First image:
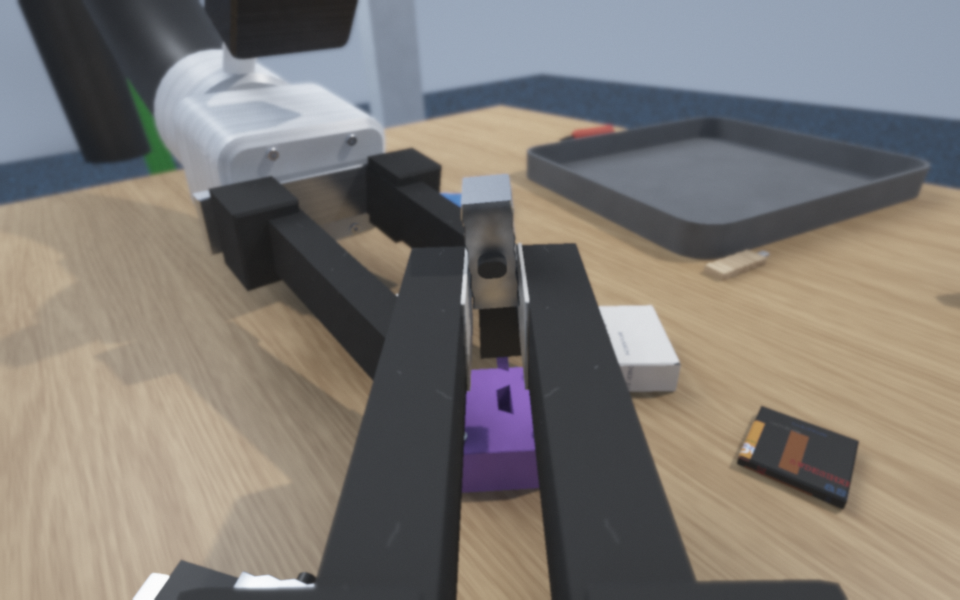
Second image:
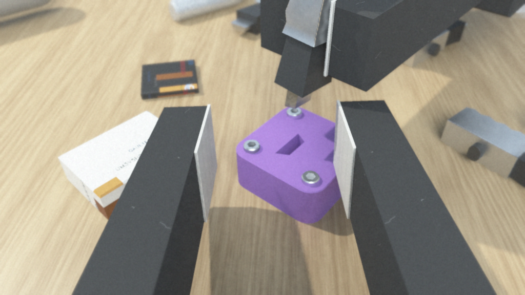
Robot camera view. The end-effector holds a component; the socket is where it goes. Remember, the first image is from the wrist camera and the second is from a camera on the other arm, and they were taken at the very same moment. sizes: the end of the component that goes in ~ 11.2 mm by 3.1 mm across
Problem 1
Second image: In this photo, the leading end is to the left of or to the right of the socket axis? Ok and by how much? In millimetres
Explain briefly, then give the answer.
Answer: Leading end at (299, 102), socket at (292, 145)
Gap along the axis ≈ 17.0 mm
Pushed straight in, it lands at (296, 142)
Its miss has a component of 4.6 px to the right
Scale that way ≈ 2.9 px/mm
Offset = 4.6 / 2.9 = 1.6 mm
So: Right, 1.6 mm
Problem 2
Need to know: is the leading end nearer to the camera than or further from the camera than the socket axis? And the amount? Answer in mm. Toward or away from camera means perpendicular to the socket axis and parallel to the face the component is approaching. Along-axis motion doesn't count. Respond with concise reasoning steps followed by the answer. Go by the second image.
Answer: The second image: leading end at (299, 102), socket at (292, 145)
The first image: leading end at (502, 358), socket at (504, 399)
Let g be the gap along the axis, d the offset away from the second image's camera, and s the offset to the right in the second image
s ≈ 1.6 mm
In the second image it looks 13.9 mm out along the axis: 0.75 g + 0.66 d = 13.9
In the first image it looks 11.2 mm out along the axis: 0.75 g - 0.52 d - 0.41 s = 11.2
Solving: g = 17.0 mm, d = 1.7 mm
So: Further, 1.7 mm
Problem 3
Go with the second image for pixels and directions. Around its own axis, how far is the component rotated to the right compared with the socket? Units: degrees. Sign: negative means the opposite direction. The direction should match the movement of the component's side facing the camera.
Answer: -3
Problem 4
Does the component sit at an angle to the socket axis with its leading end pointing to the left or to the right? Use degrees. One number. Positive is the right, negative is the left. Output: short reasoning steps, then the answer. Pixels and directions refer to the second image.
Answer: Leading end at (299, 102)
30 mm back along its center line: (317, 11)
If it were straight, that would be at (304, 12)
The difference has a component of 12.7 px to the right
At about 3.65 px/mm, that's 12.7 / 3.65 = 3.5 mm
Its upper end leans asin(3.5 / 30) = 7° that way, so its leading end points to the left
So: -7
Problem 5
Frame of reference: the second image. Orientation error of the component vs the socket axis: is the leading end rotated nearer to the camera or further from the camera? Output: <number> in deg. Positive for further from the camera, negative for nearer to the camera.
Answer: -3
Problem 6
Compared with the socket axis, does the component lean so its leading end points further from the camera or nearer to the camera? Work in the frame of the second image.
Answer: Nearer
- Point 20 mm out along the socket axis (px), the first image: (503, 344)
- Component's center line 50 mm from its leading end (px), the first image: (486, 193)
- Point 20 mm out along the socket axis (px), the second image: (294, 97)
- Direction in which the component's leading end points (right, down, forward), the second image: [-0.11, 0.77, 0.62]
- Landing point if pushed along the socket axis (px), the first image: (503, 404)
